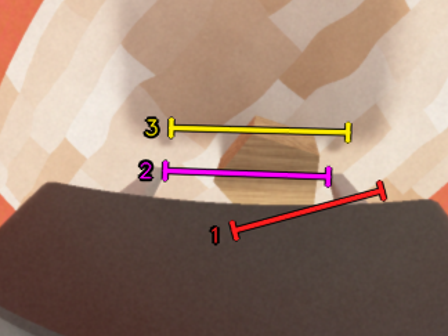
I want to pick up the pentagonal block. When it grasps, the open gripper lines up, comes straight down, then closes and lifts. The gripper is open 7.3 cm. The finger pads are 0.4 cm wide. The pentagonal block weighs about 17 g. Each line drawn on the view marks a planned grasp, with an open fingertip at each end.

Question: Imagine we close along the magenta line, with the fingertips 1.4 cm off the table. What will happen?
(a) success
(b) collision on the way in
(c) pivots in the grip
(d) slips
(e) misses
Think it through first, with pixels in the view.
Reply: Open fingertips: (165, 170) and (328, 176)
Way in: clear.
The fingers overlap it by 0.7 cm from their tips.
Width at the pads: 4.2 cm
Once gripped, the pads press on it head-on.
Weight: about 17 g
Center of mass: (270, 171), 0.2 cm horizontally from the middle of where it's gripped
The pads can hold that.
Answer: a
